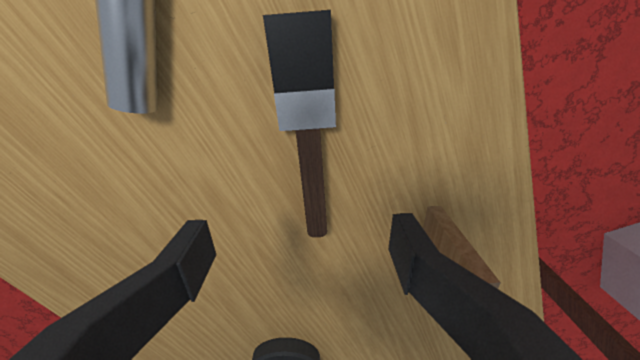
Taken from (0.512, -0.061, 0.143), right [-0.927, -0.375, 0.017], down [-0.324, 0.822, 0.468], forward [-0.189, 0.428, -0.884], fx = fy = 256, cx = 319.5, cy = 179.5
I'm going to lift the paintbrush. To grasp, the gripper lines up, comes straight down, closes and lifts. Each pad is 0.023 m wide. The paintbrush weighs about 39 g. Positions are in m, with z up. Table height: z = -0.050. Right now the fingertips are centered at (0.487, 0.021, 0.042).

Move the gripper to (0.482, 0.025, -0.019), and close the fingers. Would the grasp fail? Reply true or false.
true

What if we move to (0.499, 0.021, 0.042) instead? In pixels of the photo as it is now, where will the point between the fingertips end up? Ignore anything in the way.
(279, 228)

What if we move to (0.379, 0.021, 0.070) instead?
(507, 335)

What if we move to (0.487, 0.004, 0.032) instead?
(313, 197)

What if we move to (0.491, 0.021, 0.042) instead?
(294, 232)
